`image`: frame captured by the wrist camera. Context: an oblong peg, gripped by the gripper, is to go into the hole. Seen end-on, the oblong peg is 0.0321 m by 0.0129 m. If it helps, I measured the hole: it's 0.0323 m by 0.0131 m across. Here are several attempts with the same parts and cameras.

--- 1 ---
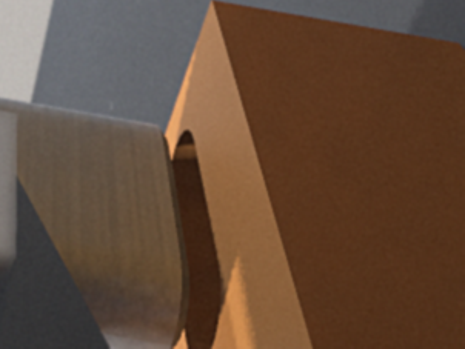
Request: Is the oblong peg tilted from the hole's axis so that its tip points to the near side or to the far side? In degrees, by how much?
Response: 0°
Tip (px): x=166, y=231
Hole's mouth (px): x=190, y=235
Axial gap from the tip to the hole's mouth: 2.9 mm

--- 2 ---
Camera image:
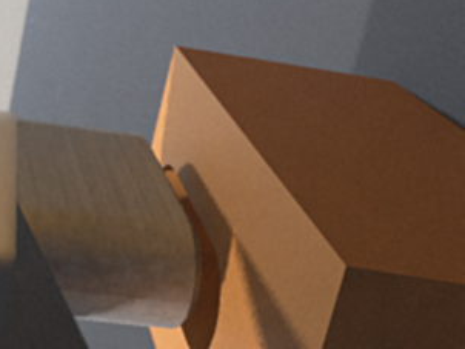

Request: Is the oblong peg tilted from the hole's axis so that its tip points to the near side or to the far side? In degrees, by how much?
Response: Far side, 3°
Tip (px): x=161, y=222
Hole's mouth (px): x=180, y=250
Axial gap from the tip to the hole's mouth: 3.1 mm

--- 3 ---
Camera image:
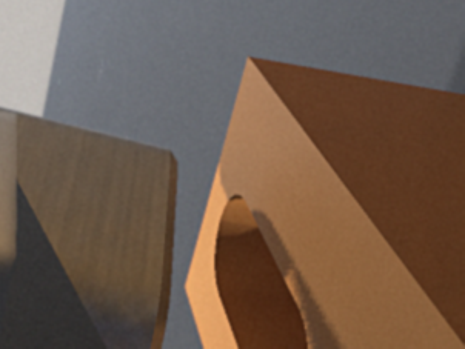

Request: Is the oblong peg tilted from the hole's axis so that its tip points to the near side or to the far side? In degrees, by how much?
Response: Near side, 8°
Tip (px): x=164, y=257
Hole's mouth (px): x=253, y=300
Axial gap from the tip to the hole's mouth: 9.0 mm

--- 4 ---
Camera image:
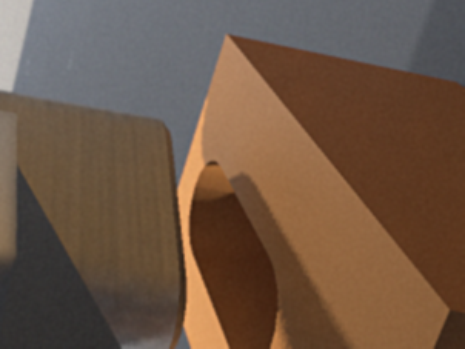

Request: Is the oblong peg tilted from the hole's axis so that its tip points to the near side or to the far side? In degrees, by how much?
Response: Near side, 3°
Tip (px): x=166, y=229
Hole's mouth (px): x=226, y=255
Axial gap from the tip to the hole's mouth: 6.7 mm

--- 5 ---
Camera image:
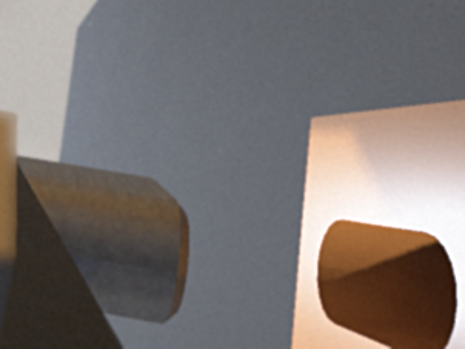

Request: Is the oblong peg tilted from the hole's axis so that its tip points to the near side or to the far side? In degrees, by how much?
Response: Near side, 5°
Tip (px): x=166, y=244
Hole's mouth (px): x=376, y=281
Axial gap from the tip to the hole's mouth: 24.9 mm

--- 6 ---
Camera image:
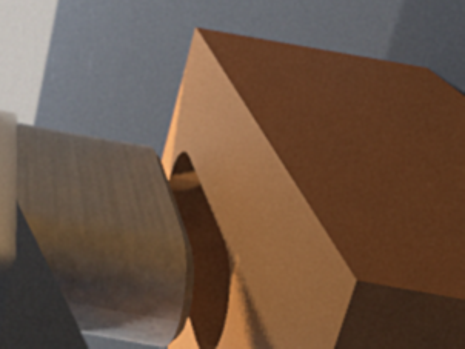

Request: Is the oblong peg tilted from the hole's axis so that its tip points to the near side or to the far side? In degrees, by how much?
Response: 0°
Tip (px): x=164, y=236
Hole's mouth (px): x=192, y=241
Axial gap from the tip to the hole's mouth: 3.4 mm

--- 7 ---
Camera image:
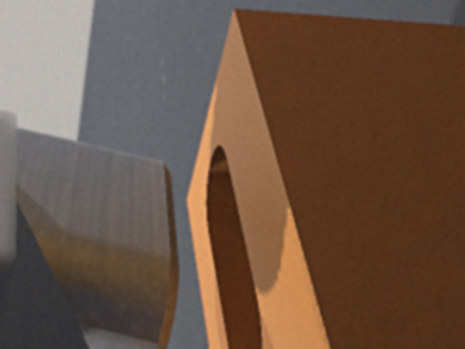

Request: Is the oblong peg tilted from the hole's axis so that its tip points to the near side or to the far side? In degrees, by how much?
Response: Near side, 2°
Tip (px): x=164, y=255
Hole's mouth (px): x=229, y=261
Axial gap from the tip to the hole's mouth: 7.4 mm

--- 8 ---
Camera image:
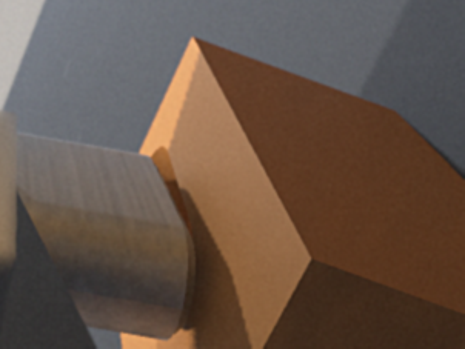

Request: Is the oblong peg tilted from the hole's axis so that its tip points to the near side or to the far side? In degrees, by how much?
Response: Near side, 3°
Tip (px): x=164, y=239
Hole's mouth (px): x=158, y=226
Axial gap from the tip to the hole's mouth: 1.8 mm
